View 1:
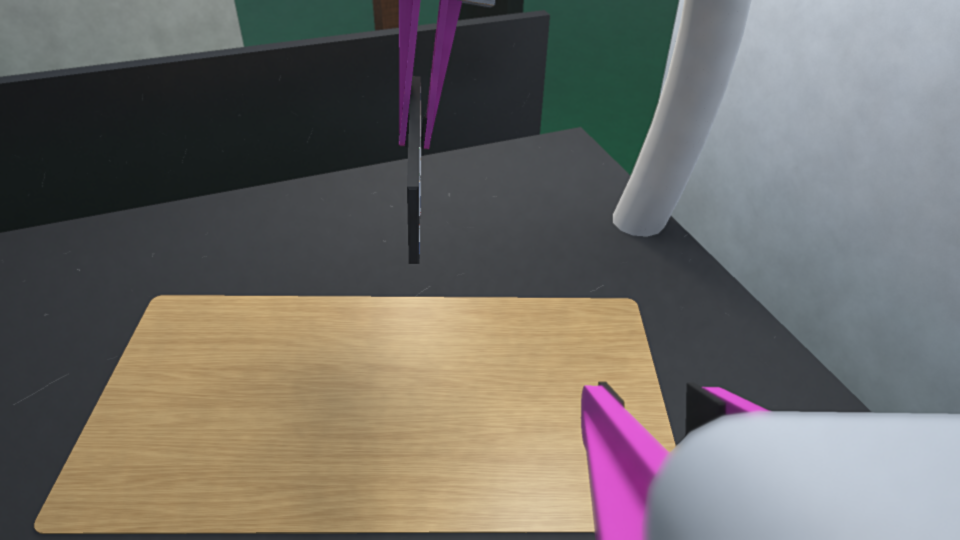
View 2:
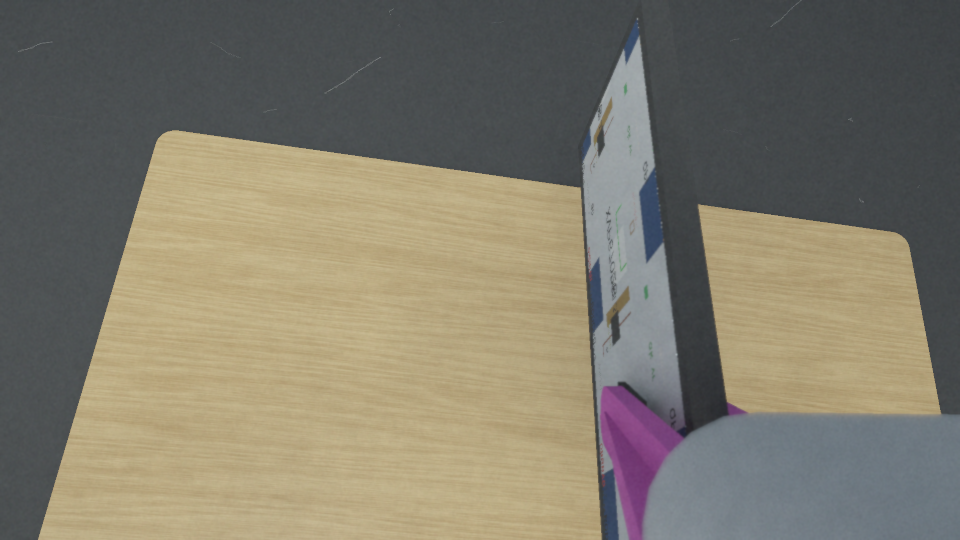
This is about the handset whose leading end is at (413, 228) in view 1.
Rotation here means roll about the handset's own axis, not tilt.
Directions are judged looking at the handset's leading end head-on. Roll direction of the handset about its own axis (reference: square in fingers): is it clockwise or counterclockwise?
counterclockwise
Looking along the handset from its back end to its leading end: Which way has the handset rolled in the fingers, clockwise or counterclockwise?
clockwise
